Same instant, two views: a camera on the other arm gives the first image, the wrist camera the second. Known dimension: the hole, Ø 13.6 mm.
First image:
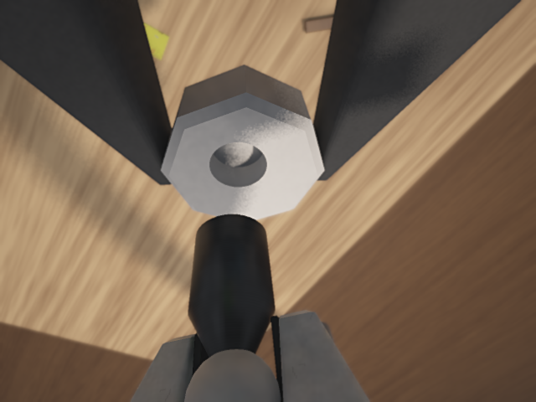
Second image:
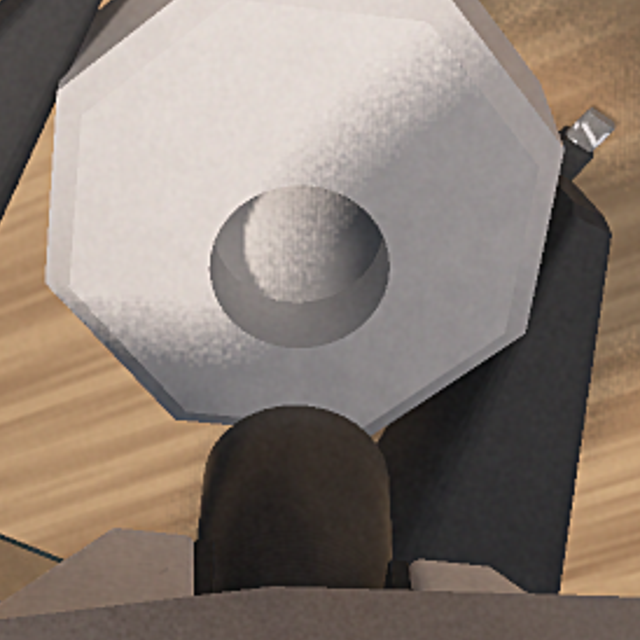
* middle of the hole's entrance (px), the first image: (238, 166)
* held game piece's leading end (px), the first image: (231, 236)
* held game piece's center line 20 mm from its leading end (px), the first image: (232, 361)
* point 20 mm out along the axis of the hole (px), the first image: (239, 233)
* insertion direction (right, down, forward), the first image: [-0.08, -0.72, 0.69]
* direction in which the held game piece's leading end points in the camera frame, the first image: [-0.09, -0.69, 0.72]
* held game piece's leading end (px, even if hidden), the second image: (296, 479)
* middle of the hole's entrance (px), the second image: (299, 268)
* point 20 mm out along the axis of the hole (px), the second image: (304, 401)
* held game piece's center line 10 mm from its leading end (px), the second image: (293, 571)
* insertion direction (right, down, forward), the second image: [-0.01, -0.51, 0.86]
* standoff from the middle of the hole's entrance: 23 mm
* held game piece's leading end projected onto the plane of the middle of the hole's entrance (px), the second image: (292, 315)
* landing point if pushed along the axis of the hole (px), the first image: (232, 153)
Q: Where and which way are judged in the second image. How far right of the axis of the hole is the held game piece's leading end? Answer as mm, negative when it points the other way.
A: -1
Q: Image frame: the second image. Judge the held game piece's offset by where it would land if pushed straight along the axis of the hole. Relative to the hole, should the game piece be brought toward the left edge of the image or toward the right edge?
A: It should be brought toward the right edge.
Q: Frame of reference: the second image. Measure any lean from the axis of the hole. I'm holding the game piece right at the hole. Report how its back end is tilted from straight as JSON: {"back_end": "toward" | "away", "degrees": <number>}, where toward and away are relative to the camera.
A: {"back_end": "away", "degrees": 2}
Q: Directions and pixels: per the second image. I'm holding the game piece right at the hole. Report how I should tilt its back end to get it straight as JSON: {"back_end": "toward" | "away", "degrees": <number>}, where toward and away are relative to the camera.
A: {"back_end": "toward", "degrees": 2}
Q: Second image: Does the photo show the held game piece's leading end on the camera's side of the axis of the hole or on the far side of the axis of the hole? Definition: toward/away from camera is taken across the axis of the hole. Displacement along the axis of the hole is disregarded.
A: far side
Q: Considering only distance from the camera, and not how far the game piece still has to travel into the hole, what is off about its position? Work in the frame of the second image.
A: It is too far from the camera
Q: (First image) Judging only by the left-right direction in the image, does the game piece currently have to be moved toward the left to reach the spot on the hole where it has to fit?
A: No
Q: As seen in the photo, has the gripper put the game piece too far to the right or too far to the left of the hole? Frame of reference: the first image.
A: It has put it too far to the left.
